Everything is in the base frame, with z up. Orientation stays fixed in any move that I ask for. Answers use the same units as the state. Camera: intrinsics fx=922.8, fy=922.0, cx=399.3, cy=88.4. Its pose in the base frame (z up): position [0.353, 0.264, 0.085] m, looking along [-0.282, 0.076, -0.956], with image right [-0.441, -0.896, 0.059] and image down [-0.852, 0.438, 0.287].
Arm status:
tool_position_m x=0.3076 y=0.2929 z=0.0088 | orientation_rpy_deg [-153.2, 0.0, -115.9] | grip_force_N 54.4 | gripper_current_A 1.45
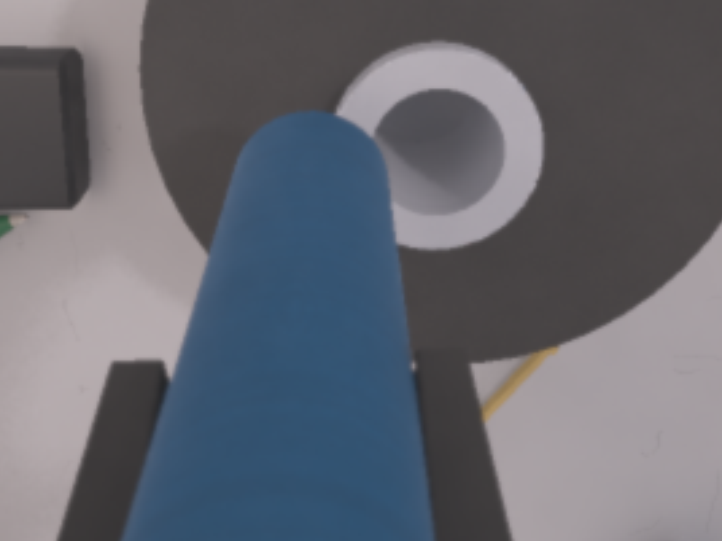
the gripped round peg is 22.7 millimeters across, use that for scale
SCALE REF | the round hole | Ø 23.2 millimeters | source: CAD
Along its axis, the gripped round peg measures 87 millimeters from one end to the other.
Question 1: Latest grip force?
54.4 N

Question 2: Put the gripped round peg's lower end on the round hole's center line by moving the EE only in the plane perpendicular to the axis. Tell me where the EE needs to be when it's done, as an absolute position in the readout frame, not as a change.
x=0.2954 y=0.2759 z=0.0088

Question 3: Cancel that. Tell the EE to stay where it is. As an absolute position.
x=0.3076 y=0.2929 z=0.0088
